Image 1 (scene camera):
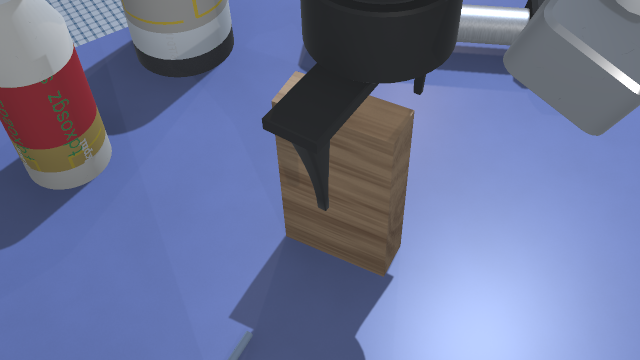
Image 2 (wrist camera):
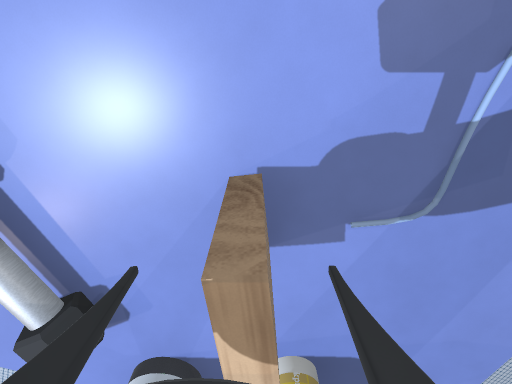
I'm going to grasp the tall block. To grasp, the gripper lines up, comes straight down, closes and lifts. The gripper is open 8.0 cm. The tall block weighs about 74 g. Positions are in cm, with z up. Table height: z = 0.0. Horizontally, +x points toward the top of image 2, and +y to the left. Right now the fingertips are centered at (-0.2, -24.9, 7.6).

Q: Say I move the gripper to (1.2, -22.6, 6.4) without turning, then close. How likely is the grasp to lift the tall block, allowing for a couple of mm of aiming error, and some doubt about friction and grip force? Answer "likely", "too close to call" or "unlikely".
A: unlikely
